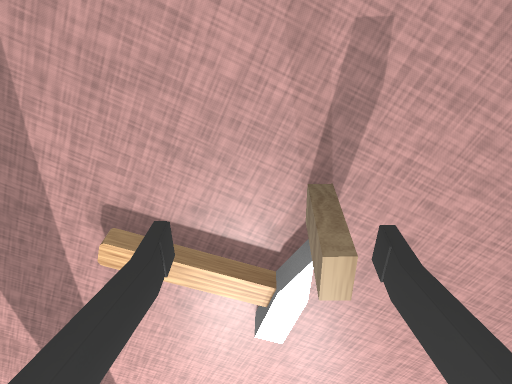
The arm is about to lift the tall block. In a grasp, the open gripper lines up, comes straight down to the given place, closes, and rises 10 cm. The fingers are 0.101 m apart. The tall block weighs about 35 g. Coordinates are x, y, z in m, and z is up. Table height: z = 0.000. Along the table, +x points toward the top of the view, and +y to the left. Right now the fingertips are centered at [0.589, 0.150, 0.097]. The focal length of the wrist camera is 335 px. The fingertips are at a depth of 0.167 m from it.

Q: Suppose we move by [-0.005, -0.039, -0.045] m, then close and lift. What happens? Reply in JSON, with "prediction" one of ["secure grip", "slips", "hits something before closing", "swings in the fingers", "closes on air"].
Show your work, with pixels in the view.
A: Open fingertips: [253, 200] and [417, 203]
Their height above the table: 0.052 m
Way in: clear.
Between the pads: nothing. They close 0.005 m to the side of it.
Answer: {"prediction": "closes on air"}

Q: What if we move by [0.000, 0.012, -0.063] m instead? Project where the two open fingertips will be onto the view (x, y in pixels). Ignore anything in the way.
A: [177, 178] and [329, 180]

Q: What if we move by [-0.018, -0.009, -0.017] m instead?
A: [200, 245] and [378, 248]

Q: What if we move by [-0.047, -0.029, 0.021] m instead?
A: [230, 338] and [427, 343]

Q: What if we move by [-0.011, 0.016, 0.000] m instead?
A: [144, 255] and [339, 259]
